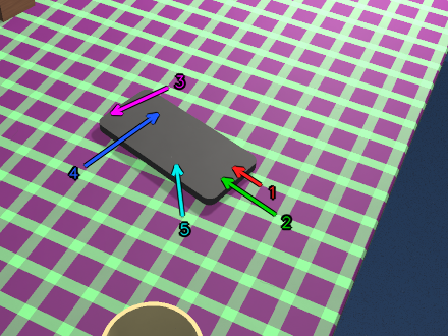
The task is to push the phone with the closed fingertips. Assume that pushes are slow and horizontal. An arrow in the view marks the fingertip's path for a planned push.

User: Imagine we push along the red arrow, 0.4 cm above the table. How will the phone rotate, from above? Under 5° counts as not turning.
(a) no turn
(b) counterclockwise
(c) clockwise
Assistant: a
